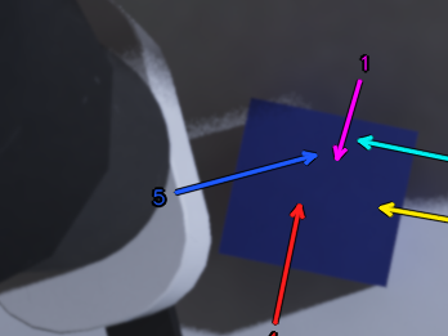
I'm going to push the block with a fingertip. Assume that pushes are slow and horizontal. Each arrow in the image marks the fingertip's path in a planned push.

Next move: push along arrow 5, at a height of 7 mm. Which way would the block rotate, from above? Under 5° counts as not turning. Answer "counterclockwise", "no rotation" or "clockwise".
clockwise

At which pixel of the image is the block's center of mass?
[322, 196]

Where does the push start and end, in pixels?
From [176, 192] to [314, 155]
